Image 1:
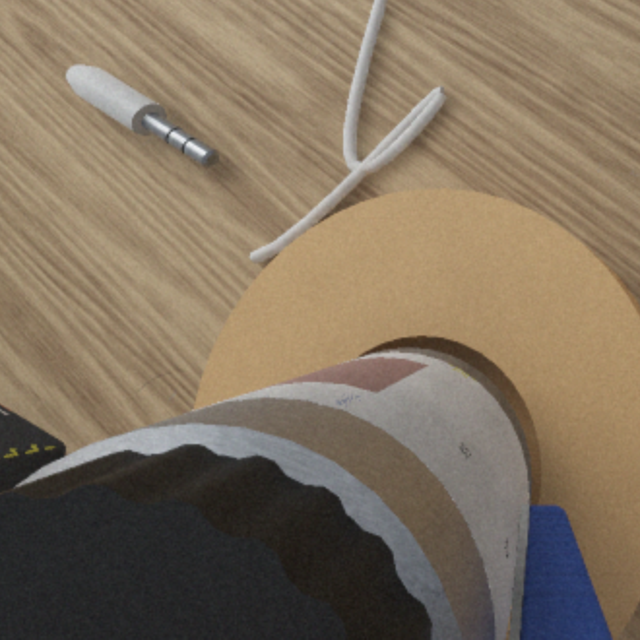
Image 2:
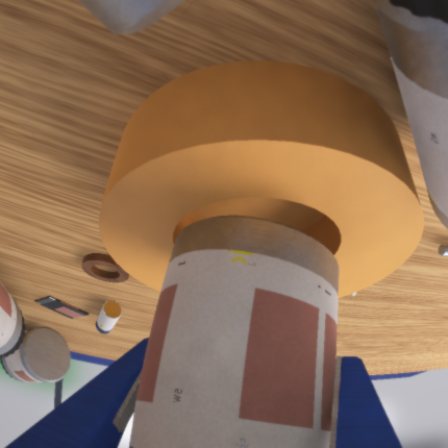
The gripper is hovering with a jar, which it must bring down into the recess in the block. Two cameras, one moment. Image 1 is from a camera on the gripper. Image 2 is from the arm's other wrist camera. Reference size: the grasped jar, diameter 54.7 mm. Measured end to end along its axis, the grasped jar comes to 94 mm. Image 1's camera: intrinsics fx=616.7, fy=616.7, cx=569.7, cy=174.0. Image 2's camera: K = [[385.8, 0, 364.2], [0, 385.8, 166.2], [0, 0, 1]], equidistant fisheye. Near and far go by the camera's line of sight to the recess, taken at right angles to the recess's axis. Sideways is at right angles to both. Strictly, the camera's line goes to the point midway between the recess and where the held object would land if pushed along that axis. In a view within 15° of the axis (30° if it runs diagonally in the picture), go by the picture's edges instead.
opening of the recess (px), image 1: (415, 469)
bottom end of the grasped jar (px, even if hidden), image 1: (405, 478)
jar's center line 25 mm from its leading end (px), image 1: (367, 521)
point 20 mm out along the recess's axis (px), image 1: (372, 492)
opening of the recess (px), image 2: (257, 247)
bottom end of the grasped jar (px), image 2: (256, 259)
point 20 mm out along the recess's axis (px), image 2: (259, 302)
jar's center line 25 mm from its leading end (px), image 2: (245, 331)
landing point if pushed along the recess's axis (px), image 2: (256, 246)
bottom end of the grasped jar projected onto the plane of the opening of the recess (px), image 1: (415, 473)
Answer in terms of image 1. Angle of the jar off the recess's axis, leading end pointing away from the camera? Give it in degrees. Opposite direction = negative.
+7
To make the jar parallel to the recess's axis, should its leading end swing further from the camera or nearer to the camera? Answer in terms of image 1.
nearer
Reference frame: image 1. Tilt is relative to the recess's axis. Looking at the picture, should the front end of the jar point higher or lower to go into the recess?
lower
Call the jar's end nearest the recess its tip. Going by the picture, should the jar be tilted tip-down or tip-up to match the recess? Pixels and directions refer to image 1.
tip-down
